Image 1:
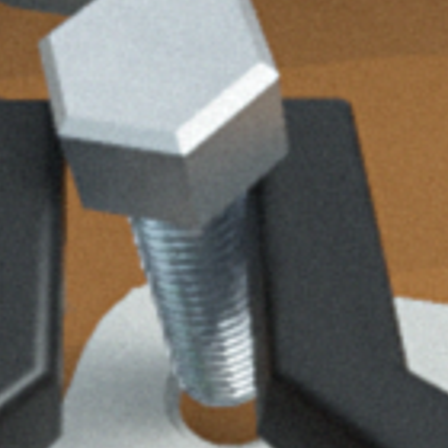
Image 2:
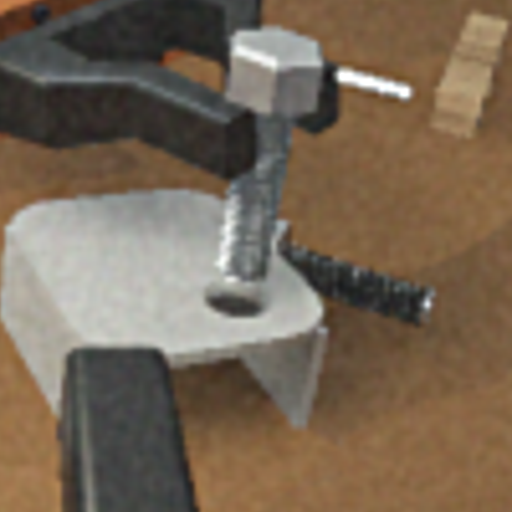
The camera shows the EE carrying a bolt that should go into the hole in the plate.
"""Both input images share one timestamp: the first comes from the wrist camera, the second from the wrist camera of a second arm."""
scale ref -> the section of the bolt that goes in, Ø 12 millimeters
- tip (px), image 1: (225, 364)
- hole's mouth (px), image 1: (231, 391)
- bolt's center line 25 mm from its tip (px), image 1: (197, 245)
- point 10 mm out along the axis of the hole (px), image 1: (222, 351)
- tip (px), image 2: (241, 272)
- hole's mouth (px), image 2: (236, 298)
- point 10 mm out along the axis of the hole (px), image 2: (243, 260)
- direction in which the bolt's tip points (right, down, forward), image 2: [-0.04, 0.86, 0.51]
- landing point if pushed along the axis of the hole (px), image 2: (236, 298)
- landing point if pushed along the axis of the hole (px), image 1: (231, 391)

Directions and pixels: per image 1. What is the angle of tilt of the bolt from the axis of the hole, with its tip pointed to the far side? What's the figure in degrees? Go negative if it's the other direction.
0
